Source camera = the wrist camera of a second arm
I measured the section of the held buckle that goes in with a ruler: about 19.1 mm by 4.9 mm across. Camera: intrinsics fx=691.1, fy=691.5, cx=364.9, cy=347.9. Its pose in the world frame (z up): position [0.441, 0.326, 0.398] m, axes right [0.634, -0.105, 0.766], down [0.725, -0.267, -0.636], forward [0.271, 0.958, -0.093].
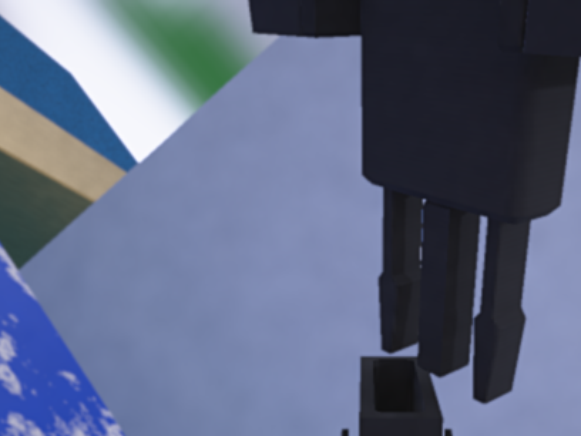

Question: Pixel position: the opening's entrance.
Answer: x=396, y=382
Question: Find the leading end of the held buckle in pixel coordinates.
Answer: x=443, y=368
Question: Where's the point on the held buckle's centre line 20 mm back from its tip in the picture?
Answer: x=452, y=201
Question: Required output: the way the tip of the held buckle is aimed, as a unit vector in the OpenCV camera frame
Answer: [0.00, 0.89, 0.46]
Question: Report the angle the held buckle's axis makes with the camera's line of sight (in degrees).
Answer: 61.4
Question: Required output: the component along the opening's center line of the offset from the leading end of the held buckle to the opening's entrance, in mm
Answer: 1.8
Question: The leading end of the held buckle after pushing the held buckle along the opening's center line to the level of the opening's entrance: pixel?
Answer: x=442, y=382
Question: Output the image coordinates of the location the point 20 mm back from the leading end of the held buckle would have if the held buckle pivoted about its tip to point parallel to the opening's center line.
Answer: x=448, y=195
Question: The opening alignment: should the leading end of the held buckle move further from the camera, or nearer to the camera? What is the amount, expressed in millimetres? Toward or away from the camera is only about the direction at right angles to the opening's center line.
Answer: 0.5 mm nearer
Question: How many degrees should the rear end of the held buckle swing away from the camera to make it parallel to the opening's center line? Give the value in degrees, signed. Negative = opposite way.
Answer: +11.5
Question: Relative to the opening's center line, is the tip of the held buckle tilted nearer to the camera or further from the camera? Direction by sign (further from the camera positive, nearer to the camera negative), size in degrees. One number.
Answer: +11.5
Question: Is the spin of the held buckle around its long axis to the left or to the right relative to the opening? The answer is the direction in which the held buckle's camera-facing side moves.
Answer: Right
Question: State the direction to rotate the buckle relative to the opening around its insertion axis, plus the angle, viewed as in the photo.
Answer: clockwise, 39.9°
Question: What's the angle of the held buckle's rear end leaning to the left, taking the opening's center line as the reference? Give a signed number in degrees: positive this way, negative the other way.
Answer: -0.9
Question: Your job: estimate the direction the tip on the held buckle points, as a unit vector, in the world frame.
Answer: [0.77, 0.20, -0.61]
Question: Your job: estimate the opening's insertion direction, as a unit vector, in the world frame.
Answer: [0.77, 0.00, -0.64]
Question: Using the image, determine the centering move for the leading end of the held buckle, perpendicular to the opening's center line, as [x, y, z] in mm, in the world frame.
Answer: [-3.5, 0.5, -4.2]
